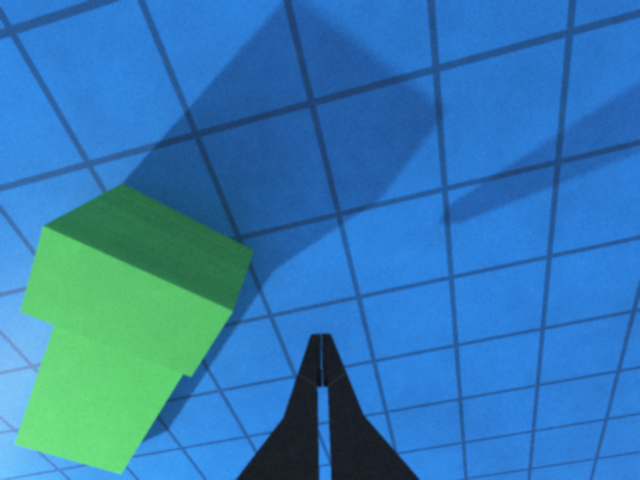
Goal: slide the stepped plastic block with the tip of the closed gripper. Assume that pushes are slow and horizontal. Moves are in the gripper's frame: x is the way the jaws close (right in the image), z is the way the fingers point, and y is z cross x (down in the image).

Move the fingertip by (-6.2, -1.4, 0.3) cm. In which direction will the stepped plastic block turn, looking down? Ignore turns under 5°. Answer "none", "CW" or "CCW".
CCW

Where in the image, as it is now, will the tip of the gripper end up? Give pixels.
(150, 313)

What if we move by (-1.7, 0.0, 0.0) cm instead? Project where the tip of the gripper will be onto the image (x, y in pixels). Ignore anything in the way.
(277, 339)

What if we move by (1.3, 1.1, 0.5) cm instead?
(351, 342)
